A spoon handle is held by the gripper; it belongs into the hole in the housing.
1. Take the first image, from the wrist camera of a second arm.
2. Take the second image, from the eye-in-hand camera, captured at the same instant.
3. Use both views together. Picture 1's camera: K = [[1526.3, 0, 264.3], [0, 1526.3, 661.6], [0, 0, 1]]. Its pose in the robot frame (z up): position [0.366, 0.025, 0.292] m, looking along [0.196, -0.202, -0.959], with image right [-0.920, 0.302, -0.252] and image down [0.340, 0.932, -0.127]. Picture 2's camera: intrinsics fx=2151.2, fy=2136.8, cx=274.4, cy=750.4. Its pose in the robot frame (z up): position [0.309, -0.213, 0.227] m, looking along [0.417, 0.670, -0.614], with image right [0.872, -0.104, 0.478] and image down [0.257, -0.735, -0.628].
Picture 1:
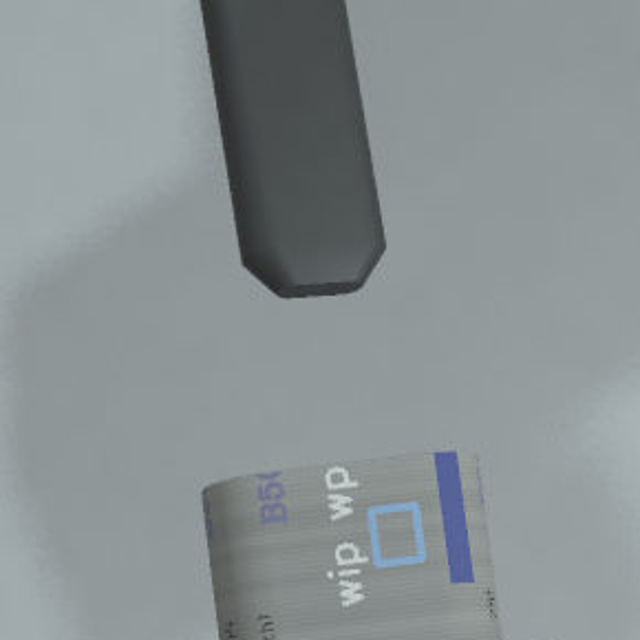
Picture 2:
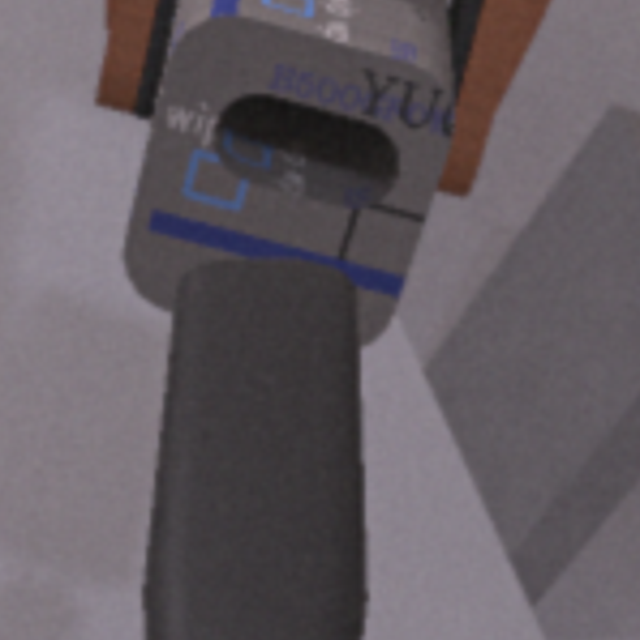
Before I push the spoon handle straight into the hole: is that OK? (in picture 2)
Not yet. Turn the spoon handle 14° clockwise, as seen from its rear end. Shift the spoon handle 2.7 mm right and 3.5 mm towards the camera. Then guide it straight in.
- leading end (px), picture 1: x=320, y=289
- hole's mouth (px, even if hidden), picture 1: x=329, y=485
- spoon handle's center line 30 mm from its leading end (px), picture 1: x=278, y=36
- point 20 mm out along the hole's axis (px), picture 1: x=306, y=305
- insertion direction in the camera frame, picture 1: [0.12, 0.99, -0.07]
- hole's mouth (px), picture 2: x=306, y=152
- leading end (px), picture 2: x=267, y=278
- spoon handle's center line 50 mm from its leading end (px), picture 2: x=255, y=581
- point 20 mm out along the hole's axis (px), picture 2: x=300, y=233
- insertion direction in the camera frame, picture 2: [0.04, -0.61, 0.79]
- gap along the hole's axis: 22.8 mm
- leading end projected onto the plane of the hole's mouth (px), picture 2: x=276, y=183
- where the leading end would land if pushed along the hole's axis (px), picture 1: x=345, y=489
